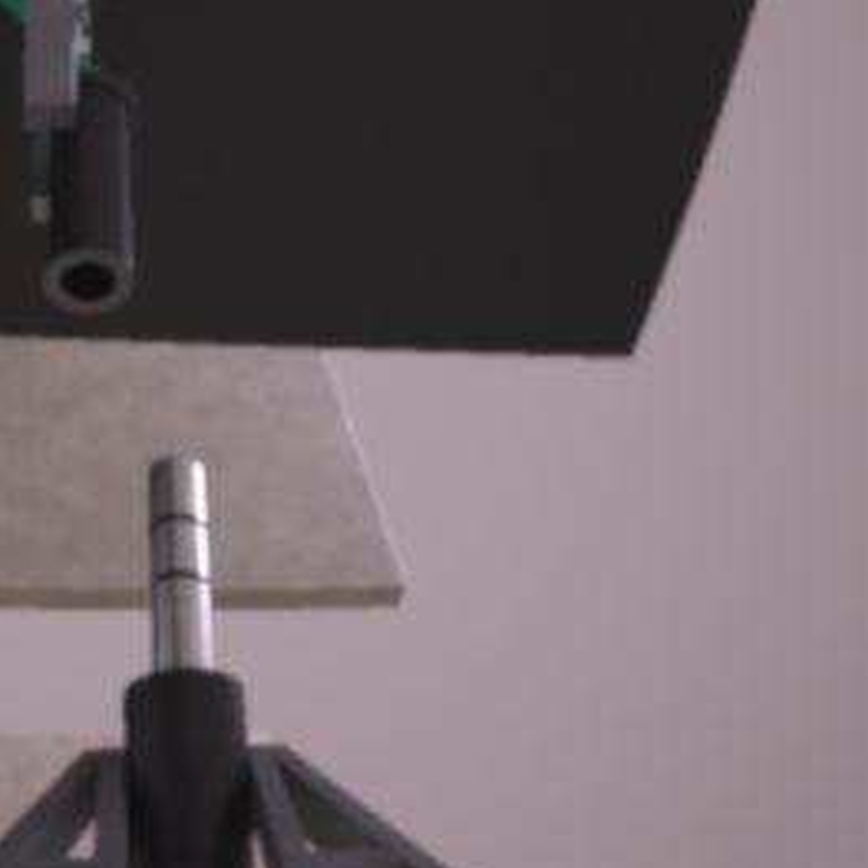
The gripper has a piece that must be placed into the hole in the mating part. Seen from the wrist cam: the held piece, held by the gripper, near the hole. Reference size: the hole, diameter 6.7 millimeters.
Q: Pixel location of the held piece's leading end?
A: (174, 466)
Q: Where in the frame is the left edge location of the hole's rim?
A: (59, 282)
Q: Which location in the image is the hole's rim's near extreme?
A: (87, 260)
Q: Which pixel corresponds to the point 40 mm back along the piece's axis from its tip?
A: (186, 783)
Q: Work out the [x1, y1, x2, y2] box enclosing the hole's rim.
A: [59, 260, 117, 301]
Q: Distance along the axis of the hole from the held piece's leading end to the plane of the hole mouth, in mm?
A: 12.7 mm
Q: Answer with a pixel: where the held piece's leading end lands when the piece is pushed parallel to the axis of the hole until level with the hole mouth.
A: (169, 383)
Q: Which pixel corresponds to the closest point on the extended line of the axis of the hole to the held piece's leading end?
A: (88, 367)
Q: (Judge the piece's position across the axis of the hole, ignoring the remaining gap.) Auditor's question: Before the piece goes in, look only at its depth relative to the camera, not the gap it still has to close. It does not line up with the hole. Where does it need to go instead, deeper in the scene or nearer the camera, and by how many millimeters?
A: Nearer the camera, 18.7 mm
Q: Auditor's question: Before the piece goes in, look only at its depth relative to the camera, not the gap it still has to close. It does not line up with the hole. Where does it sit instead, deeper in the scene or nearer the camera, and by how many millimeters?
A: Deeper in the scene, 18.7 mm
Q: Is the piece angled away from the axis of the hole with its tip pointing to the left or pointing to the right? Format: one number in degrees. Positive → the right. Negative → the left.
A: 1
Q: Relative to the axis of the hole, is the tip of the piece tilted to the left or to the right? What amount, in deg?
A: right, 1 degree
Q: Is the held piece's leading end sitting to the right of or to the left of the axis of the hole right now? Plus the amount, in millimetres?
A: right, 9.1 mm
